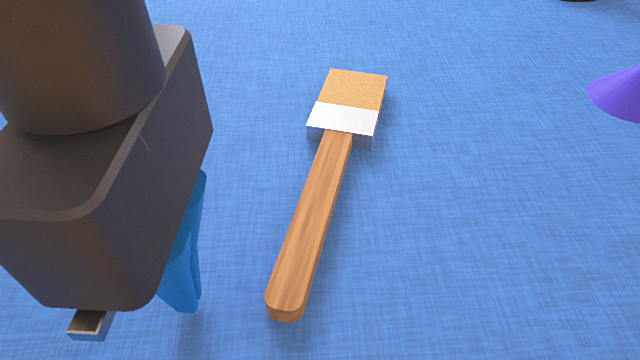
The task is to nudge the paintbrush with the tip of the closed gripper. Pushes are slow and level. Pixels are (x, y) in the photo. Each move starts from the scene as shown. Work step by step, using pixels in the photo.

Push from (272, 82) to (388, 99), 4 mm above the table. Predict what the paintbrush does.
Center of mass: (336, 145)
Looking along the push, its line passes 60 mm left of the center of mass.
Pushing on the left turns it clockwise.
Answer: It slides, and turns clockwise by about 25° (seen from above).

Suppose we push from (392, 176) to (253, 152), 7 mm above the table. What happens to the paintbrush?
Center of mass: (336, 145)
Looking along the push, its line passes 20 mm left of the center of mass.
Pushing on the left turns it clockwise.
Answer: It slides, and turns clockwise by about 40° (seen from above).

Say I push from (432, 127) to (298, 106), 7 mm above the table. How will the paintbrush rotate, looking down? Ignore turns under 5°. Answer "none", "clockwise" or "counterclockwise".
Center of mass: (336, 145)
Looking along the push, its line passes 32 mm right of the center of mass.
Pushing on the right turns it counterclockwise.
Answer: counterclockwise

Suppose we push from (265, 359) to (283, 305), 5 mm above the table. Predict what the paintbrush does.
Center of mass: (336, 145)
The line of the push goes through the center of mass.
That leaves almost no lever to turn it.
Answer: It slides along with almost no turn.

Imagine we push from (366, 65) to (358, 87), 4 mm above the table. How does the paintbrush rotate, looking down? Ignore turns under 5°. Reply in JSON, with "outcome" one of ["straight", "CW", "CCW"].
Center of mass: (336, 145)
The line of the push goes through the center of mass.
That leaves almost no lever to turn it.
Answer: {"outcome": "straight"}
